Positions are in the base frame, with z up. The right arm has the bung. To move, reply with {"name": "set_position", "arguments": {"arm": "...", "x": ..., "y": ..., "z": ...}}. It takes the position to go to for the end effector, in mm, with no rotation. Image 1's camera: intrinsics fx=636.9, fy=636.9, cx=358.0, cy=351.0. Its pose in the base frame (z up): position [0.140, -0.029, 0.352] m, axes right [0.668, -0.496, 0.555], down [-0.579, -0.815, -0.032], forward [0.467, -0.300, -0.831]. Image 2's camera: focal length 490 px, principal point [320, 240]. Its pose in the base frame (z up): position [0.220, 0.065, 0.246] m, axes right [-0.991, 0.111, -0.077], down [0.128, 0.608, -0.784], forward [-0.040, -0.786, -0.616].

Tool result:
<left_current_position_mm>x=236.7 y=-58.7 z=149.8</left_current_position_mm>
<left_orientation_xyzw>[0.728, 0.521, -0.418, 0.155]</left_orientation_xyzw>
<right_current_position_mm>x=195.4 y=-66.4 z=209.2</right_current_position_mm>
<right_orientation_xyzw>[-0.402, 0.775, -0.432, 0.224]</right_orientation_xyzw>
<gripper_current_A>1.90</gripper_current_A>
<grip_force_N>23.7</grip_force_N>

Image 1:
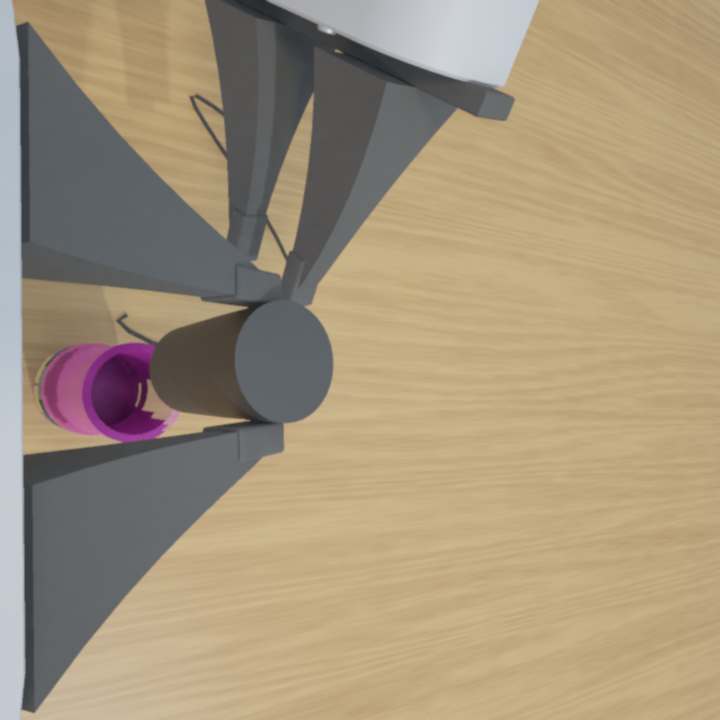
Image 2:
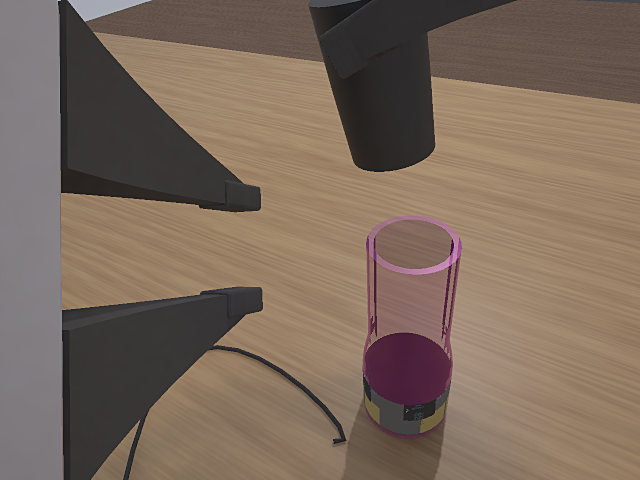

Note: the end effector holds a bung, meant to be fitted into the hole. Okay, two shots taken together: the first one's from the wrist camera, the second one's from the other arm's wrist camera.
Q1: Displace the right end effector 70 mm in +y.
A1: {"name": "set_position", "arguments": {"arm": "right", "x": 195.4, "y": 3.6, "z": 209.2}}

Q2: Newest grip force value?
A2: 23.7 N

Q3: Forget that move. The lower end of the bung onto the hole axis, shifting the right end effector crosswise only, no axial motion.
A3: {"name": "set_position", "arguments": {"arm": "right", "x": 187.0, "y": -69.2, "z": 209.2}}
